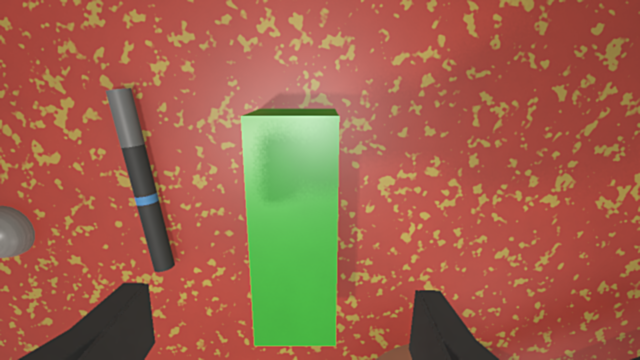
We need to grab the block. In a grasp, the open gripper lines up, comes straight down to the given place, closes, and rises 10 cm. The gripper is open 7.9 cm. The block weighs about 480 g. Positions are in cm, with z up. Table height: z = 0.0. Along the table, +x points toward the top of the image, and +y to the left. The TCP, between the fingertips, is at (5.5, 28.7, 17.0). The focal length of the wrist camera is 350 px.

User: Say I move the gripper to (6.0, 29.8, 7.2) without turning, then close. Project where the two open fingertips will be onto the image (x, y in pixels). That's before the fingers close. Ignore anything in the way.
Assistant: (213, 196) and (351, 200)

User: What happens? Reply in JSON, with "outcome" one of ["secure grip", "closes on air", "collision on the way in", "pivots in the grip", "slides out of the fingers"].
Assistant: {"outcome": "closes on air"}

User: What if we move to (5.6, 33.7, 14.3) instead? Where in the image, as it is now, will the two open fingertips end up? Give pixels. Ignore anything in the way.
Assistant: (54, 263) and (262, 269)
